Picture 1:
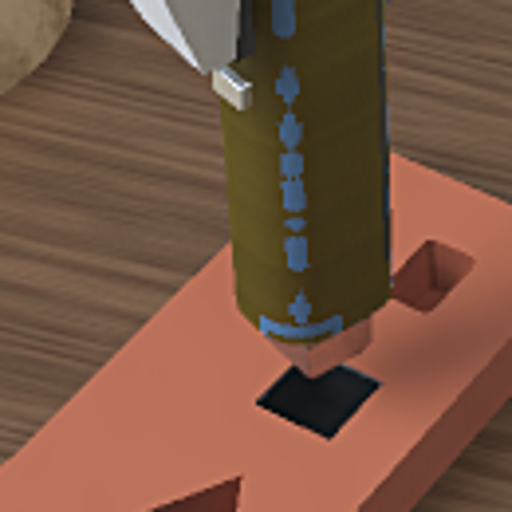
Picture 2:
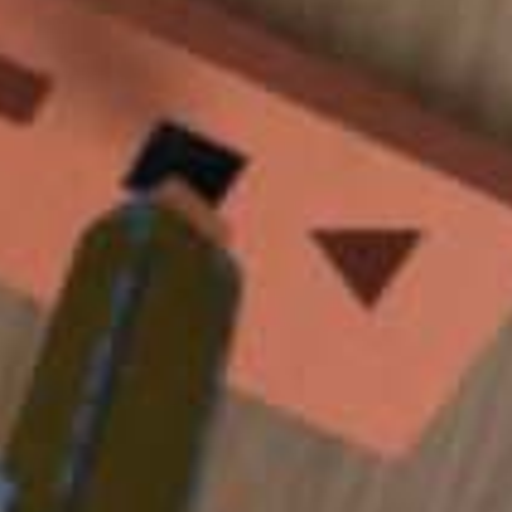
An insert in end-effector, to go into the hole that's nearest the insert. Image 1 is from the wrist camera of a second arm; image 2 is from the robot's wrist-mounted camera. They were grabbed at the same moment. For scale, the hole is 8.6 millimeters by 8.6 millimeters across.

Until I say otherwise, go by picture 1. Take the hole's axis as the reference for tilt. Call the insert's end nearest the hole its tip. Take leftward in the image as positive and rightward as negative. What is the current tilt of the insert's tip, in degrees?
2°
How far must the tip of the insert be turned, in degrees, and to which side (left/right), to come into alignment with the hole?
2 degrees, right
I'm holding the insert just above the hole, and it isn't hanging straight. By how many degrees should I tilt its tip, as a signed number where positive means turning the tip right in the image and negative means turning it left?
2°
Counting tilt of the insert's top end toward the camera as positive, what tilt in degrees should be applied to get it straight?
3°
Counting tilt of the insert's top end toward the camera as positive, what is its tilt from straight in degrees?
-3°
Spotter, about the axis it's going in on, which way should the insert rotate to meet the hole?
Counterclockwise
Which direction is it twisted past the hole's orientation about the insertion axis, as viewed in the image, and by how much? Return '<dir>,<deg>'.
clockwise,17
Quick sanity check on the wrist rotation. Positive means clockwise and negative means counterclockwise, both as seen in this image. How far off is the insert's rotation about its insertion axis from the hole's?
17°
